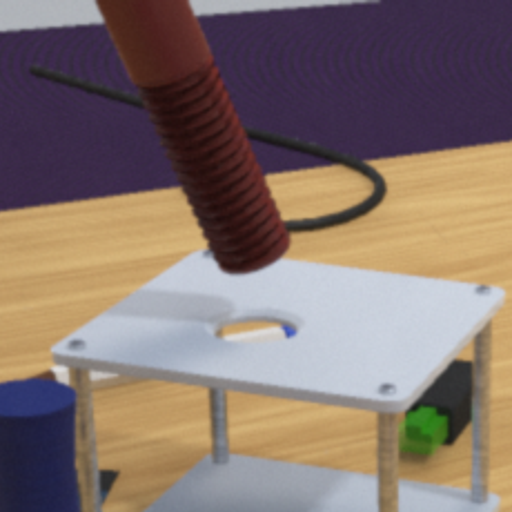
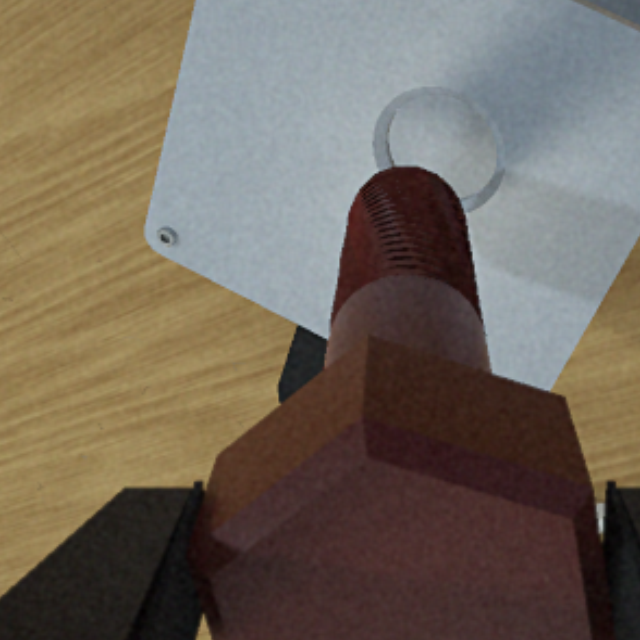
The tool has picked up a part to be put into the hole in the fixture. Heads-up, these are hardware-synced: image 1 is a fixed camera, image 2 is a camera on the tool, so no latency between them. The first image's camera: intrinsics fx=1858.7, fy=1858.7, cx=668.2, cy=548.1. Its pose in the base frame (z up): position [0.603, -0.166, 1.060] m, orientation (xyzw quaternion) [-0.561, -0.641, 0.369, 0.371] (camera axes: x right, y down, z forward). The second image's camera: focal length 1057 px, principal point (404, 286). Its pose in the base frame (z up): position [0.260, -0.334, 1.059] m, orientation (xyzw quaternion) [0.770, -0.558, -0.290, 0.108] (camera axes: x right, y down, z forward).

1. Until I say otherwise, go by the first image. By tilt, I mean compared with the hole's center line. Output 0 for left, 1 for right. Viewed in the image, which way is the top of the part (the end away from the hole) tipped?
0
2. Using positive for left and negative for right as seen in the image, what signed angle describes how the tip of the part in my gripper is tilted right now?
-20°
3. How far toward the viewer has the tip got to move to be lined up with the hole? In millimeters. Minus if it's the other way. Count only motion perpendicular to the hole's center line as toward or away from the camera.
+5
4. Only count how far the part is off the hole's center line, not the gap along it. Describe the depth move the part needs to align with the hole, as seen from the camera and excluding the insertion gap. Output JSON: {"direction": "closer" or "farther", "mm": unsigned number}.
{"direction": "closer", "mm": 5}
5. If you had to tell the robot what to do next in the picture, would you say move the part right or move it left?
I'd say move it left.
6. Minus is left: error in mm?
1 mm
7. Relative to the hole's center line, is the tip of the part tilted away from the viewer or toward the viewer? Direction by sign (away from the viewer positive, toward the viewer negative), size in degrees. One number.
+9
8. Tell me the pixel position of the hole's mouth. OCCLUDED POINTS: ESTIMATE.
(255, 324)
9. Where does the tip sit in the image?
(255, 254)
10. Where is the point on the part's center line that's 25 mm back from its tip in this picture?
(216, 167)
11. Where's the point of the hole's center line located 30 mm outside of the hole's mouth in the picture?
(250, 208)
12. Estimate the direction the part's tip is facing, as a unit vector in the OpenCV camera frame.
[0.24, 0.75, 0.62]
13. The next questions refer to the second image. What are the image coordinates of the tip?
(406, 220)
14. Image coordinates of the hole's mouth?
(437, 153)
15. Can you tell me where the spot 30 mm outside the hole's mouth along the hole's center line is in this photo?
(379, 227)
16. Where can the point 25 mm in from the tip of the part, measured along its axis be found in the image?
(406, 271)
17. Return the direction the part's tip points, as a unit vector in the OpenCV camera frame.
[0.00, -0.36, 0.93]
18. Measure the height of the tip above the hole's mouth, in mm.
17 mm
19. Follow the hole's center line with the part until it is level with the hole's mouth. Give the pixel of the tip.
(436, 180)
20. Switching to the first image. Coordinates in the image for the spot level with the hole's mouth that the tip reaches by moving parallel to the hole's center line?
(257, 317)
